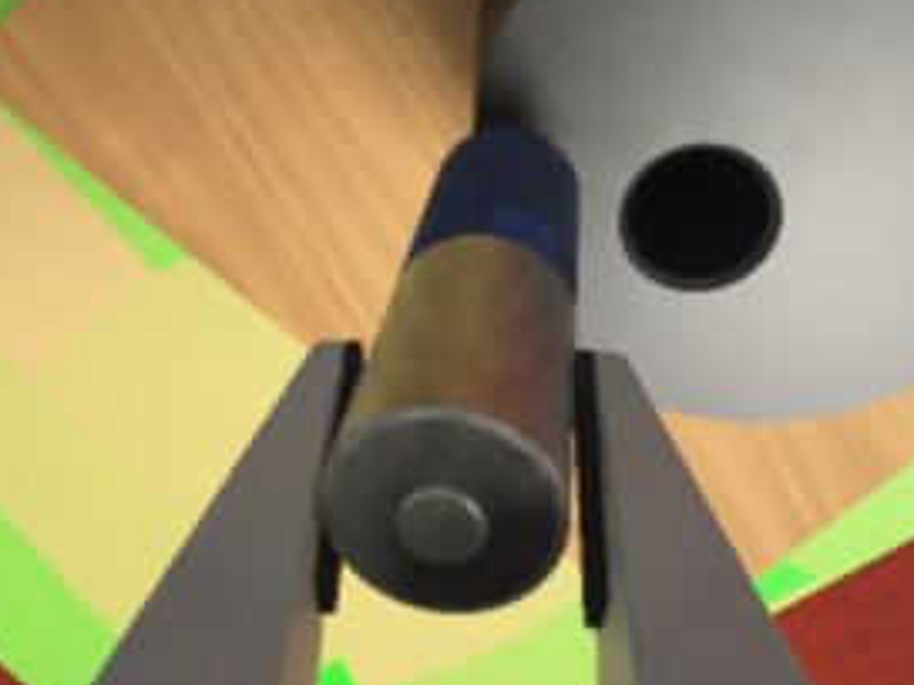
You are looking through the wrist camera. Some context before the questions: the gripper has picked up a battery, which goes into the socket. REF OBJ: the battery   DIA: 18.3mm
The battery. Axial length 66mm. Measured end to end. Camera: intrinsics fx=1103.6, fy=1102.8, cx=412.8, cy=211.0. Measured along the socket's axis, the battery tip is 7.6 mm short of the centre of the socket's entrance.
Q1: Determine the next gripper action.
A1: Swing the battery's tail end 5° right, pivoting on its tip. Shift the battery 23 mm right and 13 mm farther from the camera. Then slide it straight in.
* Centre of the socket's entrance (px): (699, 219)
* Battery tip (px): (506, 194)
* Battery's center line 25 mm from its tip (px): (489, 279)
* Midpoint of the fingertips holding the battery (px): (468, 359)
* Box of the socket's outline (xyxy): [628, 153, 772, 283]
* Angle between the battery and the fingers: 22°
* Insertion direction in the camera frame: [0.06, -0.37, 0.93]
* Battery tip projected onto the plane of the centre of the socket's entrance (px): (505, 173)
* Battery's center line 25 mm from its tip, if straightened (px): (510, 279)
